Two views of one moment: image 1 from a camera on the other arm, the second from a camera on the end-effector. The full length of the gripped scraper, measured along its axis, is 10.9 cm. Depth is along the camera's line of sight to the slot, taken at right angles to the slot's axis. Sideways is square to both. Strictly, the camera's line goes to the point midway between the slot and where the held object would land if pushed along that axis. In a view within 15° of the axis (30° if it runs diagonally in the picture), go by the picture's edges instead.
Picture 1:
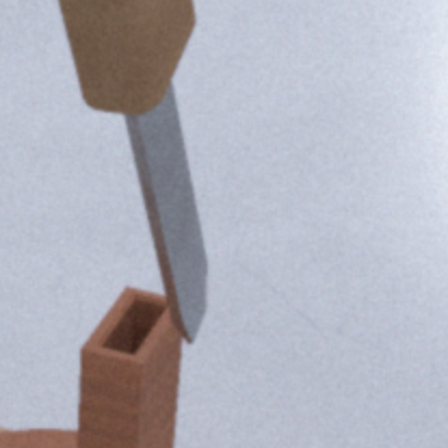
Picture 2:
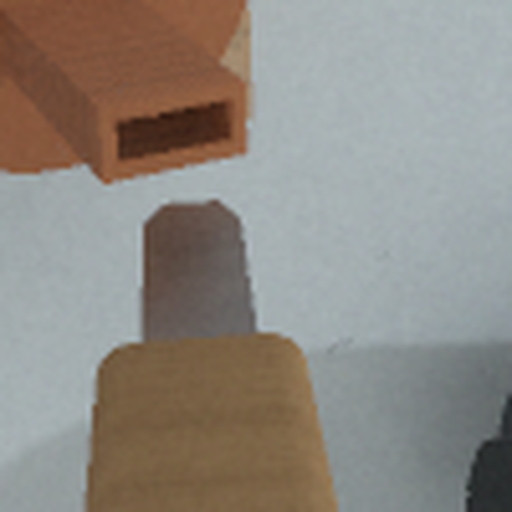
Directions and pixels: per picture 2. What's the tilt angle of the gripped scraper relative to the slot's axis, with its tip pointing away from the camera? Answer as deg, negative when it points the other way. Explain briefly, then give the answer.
Tip at (191, 205)
50 mm back along its center line: (202, 390)
If it were straight, that would be at (392, 411)
The difference has a component of 132.8 px closer to the camera
At about 8.7 px/mm, that's 132.8 / 8.7 = 15.3 mm
Its tail end leans asin(15.3 / 50) = 18° that way, so its tip points farther from the camera
So: 18
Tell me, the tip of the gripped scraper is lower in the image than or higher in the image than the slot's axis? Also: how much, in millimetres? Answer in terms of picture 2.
5.0 mm lower
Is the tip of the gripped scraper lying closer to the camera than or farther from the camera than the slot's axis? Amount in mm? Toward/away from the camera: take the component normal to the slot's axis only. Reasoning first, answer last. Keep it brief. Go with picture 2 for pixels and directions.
Picture 2: tip at (191, 205), slot at (175, 132)
Picture 1: tip at (197, 326), slot at (134, 323)
Let g be the gap along the axis, d the offset away from picture 2's camera, and s the offset downward in picture 2
s ≈ 5.0 mm
In picture 2 it looks 7.4 mm out along the axis: 0.5 g + 0.86 d - 0.02 s = 7.4
In picture 1 it looks 0.3 mm out along the axis: 0.85 g + 0.19 d - 0.49 s = 0.3
Solving: g = 1.5 mm, d = 7.9 mm
So: 7.9 mm farther
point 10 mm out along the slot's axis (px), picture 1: (138, 263)
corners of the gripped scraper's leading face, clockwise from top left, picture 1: (201, 308), (206, 309), (193, 344), (187, 343)
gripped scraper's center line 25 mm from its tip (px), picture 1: (171, 205)
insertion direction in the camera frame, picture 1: [-0.09, 0.75, 0.65]
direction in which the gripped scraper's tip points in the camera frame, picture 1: [0.12, 0.51, 0.85]
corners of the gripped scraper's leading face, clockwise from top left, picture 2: (164, 203), (218, 200), (218, 207), (164, 211)
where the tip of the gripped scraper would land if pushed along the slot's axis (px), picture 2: (187, 201)
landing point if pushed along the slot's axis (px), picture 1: (196, 334)
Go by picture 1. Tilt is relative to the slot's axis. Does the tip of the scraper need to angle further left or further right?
Further left
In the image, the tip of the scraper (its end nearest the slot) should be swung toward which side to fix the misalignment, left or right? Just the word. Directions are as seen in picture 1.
left
